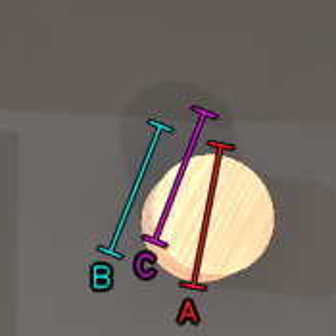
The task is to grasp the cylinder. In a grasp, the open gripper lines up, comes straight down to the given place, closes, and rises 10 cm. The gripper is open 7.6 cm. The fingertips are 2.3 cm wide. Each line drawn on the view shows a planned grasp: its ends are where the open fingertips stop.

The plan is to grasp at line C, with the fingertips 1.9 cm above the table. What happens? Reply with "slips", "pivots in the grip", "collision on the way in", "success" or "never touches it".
collision on the way in
